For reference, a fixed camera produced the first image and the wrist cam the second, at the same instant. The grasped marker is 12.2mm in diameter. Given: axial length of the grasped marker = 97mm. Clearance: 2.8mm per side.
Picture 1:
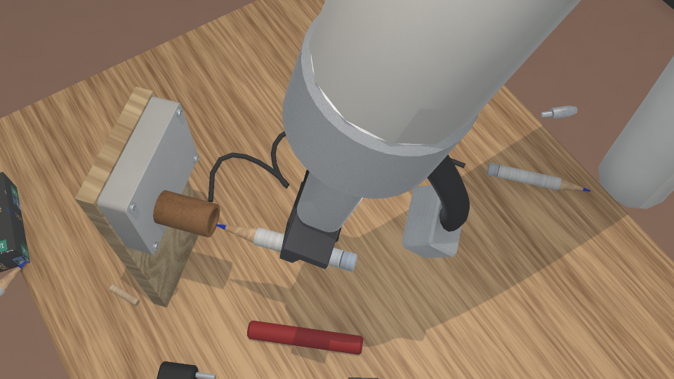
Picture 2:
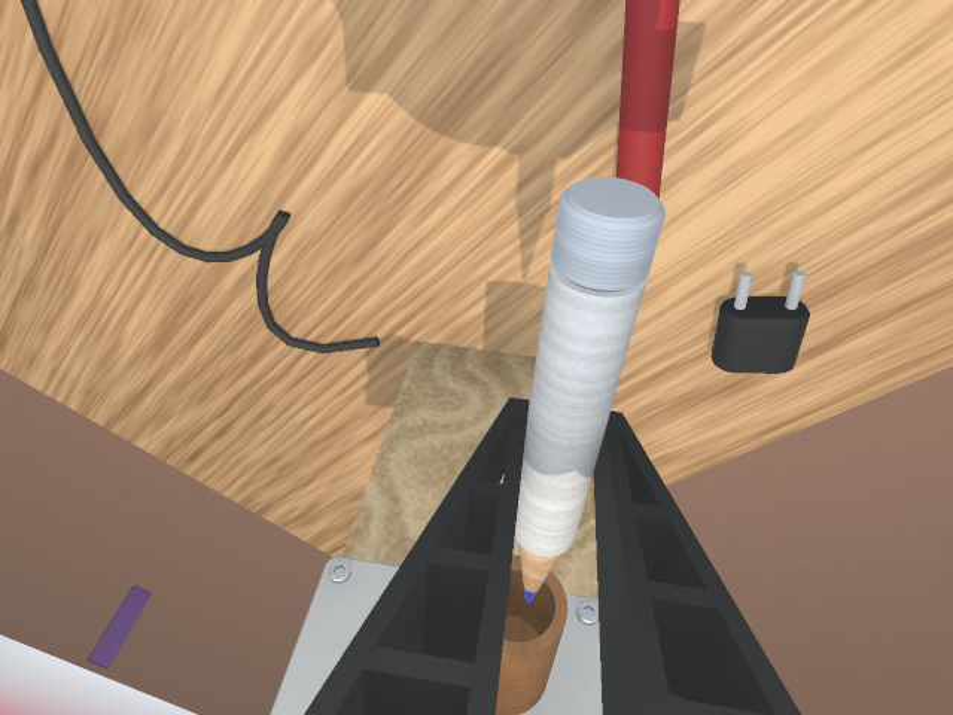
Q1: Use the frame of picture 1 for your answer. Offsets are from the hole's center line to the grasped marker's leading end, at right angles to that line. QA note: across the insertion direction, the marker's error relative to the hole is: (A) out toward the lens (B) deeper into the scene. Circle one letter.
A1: A
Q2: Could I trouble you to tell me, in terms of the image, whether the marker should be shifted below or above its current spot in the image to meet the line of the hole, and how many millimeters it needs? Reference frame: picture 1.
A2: Above, 2.1 mm
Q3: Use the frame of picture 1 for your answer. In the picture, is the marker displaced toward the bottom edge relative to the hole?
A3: Yes
